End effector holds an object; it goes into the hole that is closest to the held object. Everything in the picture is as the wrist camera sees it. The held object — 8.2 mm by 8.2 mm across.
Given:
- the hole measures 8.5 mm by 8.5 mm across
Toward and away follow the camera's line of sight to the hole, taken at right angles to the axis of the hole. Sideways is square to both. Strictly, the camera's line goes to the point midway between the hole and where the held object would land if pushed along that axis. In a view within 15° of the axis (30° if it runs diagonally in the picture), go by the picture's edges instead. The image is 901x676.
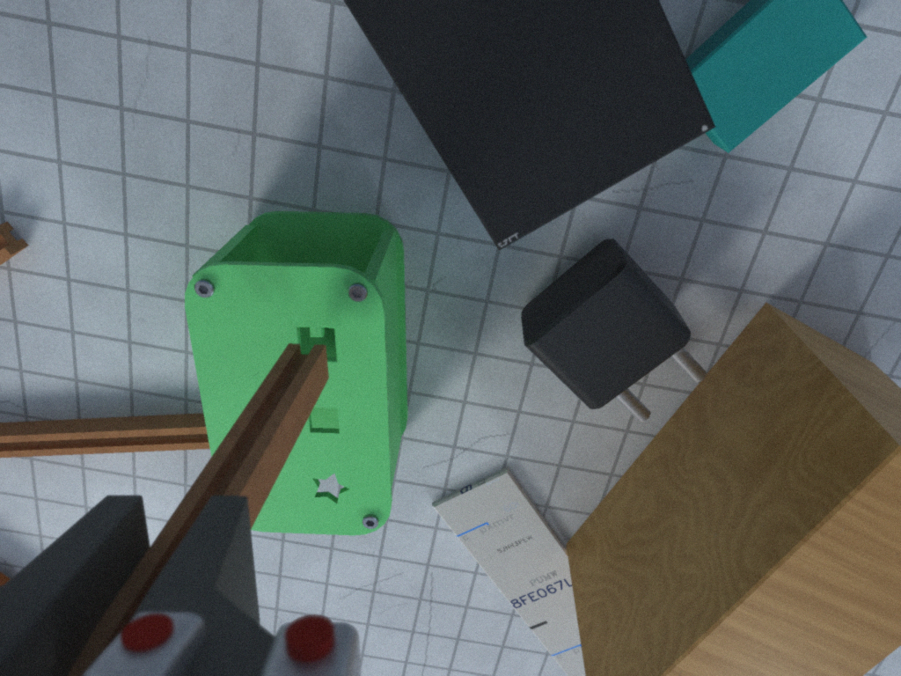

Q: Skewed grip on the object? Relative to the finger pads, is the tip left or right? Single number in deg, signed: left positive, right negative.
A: -5
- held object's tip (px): (309, 360)
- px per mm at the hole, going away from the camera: 3.8

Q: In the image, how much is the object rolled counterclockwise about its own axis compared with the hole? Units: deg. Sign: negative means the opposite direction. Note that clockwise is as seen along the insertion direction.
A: 1

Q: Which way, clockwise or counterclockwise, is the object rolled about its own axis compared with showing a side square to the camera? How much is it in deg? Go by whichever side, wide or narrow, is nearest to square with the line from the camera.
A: counterclockwise, 32°

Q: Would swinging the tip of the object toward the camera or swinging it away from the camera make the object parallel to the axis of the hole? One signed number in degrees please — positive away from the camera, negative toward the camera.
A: 2

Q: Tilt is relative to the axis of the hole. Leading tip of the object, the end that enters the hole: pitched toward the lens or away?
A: Toward the lens
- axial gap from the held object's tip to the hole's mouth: 7.9 mm
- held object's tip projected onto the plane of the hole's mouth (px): (317, 344)

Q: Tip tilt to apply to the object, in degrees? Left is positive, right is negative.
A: +3°

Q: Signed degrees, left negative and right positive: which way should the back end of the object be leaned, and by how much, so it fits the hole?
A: +3°
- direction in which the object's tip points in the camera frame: [0.10, -0.44, 0.89]
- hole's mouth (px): (317, 344)
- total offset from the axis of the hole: 0.0 mm
